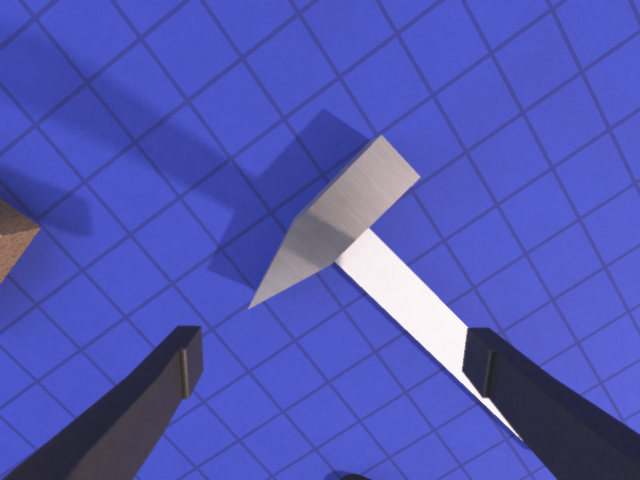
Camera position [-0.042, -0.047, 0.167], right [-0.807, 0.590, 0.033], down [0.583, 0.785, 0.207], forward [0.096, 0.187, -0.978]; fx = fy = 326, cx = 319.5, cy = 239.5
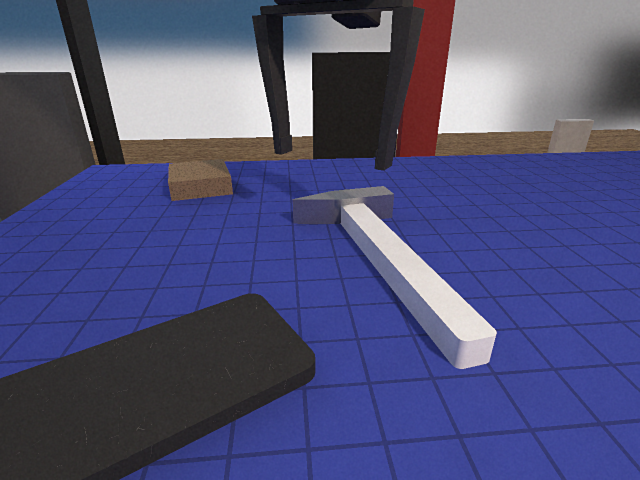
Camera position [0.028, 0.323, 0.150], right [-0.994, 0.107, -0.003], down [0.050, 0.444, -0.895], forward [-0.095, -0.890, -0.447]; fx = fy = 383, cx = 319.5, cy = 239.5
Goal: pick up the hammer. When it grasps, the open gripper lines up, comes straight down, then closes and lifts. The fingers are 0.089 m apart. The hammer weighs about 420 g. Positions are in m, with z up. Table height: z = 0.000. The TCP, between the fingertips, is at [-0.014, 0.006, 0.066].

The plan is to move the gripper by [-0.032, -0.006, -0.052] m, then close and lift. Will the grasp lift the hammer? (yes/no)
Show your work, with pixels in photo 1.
Open fingertips: [280, 244] and [463, 247]
Their height above the table: 0.015 m
Way in: a finger hits the hammer at [277, 252].
Answer: no

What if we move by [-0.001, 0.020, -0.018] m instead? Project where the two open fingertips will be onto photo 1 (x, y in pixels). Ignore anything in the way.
[252, 359] and [469, 359]

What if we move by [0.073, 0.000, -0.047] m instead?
[120, 378] and [299, 378]

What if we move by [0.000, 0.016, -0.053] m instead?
[257, 315] and [431, 317]

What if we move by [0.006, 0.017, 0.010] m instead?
[213, 414] and [487, 413]

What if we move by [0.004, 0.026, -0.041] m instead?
[260, 346] and [445, 347]

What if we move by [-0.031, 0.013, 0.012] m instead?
[298, 346] and [589, 348]

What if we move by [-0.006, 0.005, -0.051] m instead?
[252, 293] and [432, 295]

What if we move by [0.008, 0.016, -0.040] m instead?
[239, 335] and [427, 336]
